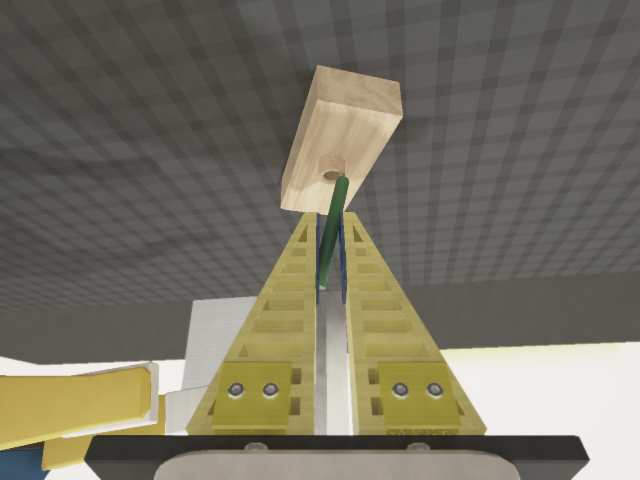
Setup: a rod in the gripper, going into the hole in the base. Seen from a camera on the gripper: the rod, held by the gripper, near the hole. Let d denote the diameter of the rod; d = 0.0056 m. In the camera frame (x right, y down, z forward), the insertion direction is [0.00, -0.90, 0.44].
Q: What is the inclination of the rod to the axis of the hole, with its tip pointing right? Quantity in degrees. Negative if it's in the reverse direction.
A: 12.9
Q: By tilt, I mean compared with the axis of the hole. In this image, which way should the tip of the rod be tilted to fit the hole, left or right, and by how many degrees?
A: Left, 12.9 degrees
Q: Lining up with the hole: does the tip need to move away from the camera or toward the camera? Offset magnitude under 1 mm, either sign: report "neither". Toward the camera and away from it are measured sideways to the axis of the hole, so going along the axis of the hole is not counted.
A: neither
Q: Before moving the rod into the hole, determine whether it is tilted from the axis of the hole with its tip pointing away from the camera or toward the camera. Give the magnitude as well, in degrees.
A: toward, 3.4 deg
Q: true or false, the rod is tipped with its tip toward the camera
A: true
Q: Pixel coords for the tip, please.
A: [343, 176]
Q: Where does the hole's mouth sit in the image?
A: [331, 177]
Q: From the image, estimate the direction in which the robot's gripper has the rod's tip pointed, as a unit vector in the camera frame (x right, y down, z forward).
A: [0.22, -0.90, 0.37]
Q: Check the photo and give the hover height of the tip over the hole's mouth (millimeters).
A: 0.3 mm
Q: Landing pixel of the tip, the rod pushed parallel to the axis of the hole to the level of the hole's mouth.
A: [343, 176]
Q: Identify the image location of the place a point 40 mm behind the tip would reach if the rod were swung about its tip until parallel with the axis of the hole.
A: [346, 267]
